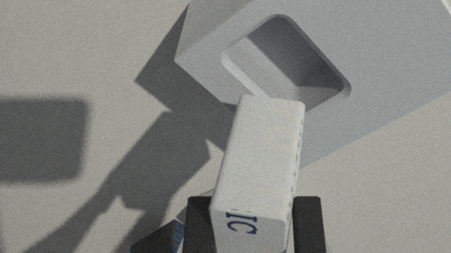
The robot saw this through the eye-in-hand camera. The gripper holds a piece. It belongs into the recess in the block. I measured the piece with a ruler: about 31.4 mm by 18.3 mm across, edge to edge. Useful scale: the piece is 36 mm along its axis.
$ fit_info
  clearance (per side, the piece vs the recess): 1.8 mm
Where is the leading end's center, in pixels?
(271, 132)
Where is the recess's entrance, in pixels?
(287, 74)
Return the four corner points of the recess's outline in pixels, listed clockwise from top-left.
(222, 56), (279, 15), (349, 91), (293, 123)
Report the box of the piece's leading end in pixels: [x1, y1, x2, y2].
[241, 94, 303, 165]
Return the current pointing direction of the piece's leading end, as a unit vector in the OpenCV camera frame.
[0.18, -0.74, 0.64]
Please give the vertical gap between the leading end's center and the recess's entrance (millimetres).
14.5
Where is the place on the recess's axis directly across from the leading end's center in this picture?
(288, 105)
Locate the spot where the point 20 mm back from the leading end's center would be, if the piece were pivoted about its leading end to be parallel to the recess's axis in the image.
(271, 185)
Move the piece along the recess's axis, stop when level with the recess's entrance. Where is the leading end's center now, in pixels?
(271, 101)
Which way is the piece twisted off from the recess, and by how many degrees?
Clockwise, 40°
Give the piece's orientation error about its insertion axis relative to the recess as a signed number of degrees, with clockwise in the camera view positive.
40°
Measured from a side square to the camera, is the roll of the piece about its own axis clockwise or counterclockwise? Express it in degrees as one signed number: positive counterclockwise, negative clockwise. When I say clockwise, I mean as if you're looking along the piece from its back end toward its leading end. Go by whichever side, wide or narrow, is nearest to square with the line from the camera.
+6
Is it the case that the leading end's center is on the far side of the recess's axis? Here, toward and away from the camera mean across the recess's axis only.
Yes
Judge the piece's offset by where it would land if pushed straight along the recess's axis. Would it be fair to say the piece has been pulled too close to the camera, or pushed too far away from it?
pushed
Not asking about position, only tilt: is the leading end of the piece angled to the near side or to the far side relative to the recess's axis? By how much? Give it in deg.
7° to the near side
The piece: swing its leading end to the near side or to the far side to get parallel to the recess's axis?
Far side
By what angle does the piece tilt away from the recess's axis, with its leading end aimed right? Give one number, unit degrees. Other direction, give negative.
+9
